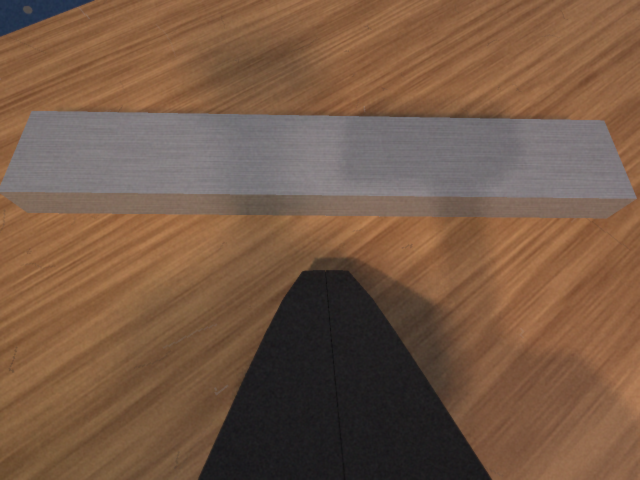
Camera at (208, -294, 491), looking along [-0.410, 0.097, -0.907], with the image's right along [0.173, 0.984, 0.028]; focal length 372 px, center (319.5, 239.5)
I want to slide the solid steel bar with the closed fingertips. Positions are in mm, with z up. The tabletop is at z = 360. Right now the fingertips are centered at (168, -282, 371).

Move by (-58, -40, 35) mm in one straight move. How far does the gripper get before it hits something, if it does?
All the way
